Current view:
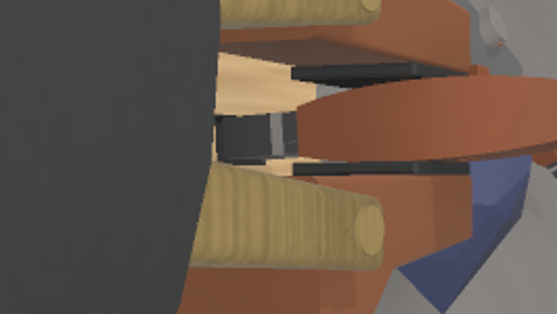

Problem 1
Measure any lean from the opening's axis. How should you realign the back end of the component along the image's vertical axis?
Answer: Tilt it down
